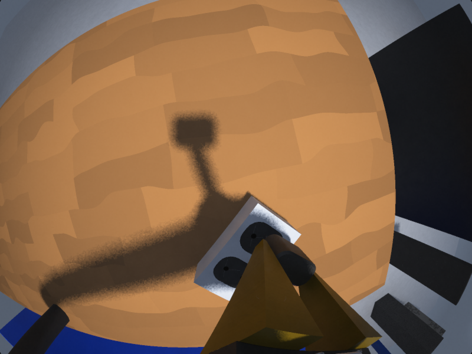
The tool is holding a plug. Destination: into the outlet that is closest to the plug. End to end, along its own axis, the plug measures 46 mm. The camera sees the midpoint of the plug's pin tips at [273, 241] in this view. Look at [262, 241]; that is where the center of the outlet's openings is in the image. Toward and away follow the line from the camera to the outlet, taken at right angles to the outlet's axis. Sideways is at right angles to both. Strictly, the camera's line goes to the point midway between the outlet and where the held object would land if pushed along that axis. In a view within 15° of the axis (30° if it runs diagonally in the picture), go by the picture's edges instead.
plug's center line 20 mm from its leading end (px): [281, 252]
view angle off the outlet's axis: 28°
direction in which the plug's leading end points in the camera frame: [-0.11, -0.11, 0.99]
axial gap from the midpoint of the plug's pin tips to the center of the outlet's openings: 2 mm
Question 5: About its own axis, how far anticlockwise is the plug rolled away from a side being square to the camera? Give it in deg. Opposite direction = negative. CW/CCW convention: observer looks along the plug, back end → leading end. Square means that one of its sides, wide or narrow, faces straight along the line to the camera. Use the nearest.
21
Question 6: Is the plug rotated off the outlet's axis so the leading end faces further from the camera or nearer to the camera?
nearer
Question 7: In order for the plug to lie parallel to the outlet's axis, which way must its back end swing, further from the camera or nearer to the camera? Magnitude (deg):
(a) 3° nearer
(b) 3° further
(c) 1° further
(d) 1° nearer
a
